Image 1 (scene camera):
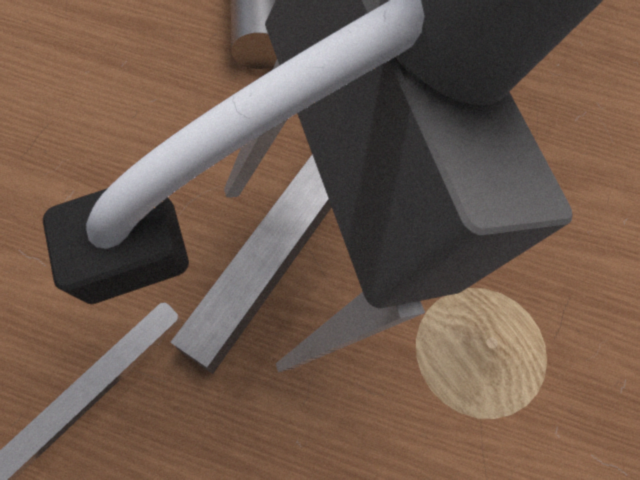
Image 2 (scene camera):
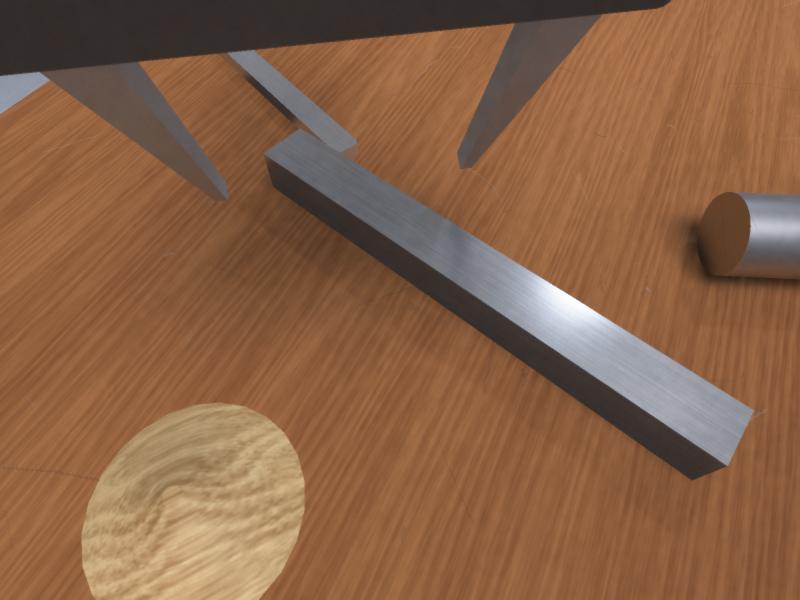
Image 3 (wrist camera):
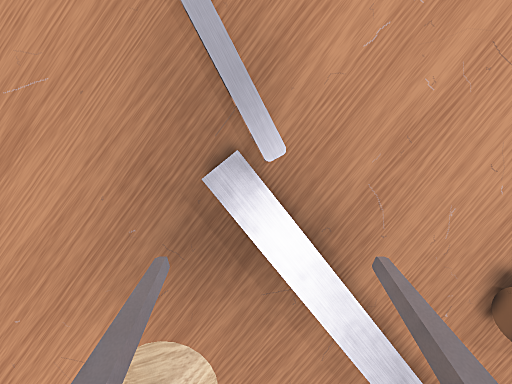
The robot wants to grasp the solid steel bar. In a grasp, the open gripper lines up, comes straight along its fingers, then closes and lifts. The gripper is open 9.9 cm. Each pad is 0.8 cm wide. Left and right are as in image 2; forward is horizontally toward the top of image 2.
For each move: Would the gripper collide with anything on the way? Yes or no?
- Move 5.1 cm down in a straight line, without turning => Yes
